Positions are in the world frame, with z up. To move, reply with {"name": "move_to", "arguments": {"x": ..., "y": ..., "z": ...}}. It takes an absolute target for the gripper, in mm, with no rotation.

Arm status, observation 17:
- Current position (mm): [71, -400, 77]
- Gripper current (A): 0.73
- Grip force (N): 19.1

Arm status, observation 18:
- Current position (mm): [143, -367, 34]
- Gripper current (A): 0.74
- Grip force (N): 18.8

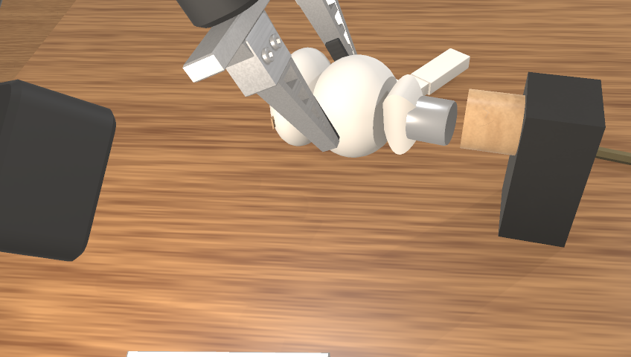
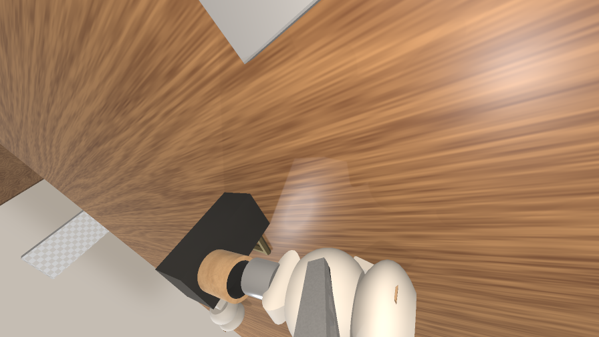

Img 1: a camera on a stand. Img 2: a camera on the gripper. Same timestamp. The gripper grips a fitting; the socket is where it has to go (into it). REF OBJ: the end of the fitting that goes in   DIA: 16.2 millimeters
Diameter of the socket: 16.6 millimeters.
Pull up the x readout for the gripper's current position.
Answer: 143
